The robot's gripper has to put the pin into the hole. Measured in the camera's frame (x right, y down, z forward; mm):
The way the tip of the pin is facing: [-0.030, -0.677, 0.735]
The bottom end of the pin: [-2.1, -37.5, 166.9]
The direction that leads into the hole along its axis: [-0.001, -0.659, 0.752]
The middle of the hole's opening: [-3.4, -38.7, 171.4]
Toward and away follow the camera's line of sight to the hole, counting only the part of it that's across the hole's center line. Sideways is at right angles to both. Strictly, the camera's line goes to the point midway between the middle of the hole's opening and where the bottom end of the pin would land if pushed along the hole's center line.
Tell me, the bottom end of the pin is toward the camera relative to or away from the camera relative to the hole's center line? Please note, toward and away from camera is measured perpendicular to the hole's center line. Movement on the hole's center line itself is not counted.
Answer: Toward
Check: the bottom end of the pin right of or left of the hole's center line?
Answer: Right
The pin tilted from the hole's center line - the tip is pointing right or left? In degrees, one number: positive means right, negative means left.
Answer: -2
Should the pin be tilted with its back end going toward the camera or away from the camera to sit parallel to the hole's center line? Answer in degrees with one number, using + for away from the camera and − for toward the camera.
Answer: -1
